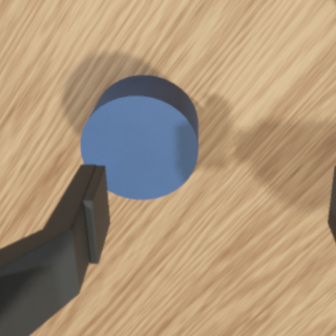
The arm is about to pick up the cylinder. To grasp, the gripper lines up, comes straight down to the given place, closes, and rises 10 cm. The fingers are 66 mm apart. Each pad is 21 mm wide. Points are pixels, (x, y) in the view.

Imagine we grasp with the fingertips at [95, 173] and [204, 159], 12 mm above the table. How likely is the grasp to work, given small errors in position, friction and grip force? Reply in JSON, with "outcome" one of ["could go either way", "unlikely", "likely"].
{"outcome": "could go either way"}
